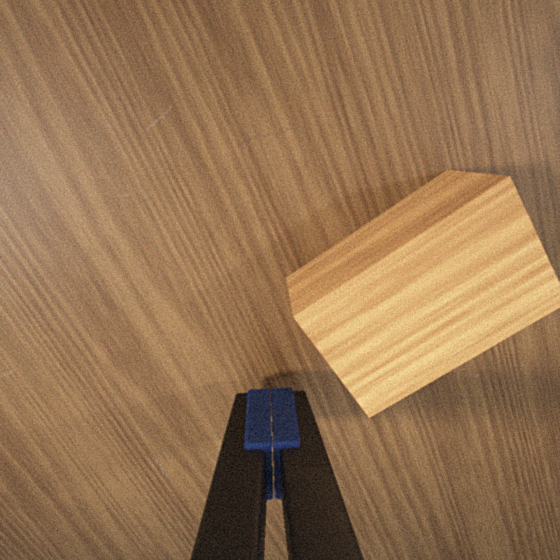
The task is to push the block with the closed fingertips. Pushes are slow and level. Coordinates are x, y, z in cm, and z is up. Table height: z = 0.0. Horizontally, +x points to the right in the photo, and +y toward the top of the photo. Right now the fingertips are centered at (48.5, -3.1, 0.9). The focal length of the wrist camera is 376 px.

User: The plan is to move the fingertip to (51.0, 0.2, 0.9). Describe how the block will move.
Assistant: It slides along with almost no turn.

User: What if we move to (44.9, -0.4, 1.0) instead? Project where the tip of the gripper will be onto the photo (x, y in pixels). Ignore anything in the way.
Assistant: (145, 344)

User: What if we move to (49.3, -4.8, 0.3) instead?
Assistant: (294, 443)
